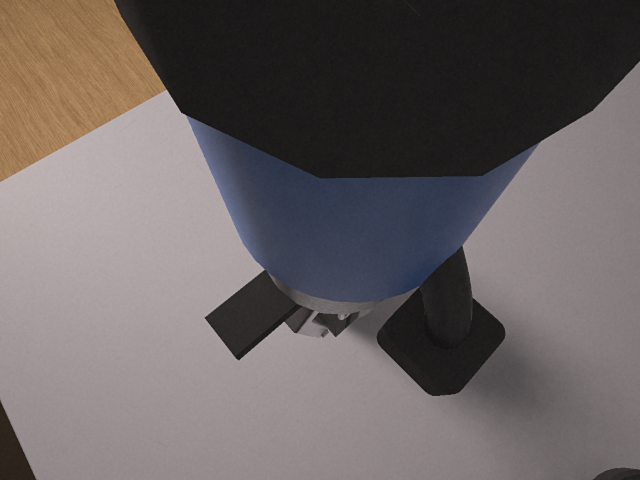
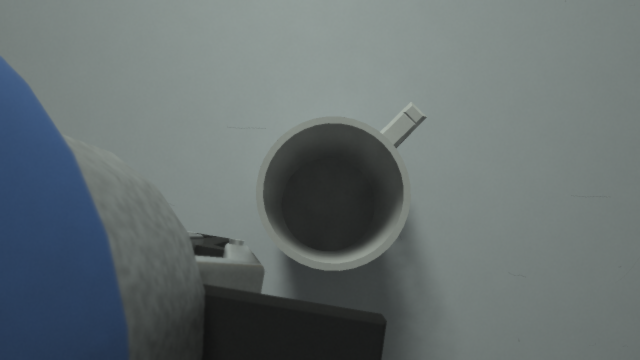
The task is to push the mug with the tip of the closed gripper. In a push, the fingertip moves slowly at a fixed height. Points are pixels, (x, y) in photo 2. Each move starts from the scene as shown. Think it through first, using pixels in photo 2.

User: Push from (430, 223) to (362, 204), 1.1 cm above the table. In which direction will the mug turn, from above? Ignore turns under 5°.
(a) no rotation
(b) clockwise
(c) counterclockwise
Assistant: Center of mass: (337, 193)
The line of the push goes through the center of mass.
That leaves almost no lever to turn it.
Answer: a

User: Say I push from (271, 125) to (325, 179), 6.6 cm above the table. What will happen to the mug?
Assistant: Center of mass: (337, 193)
Looking along the push, its line passes 0.1 cm right of the center of mass.
That leaves almost no lever to turn it.
Answer: It slides along with almost no turn.
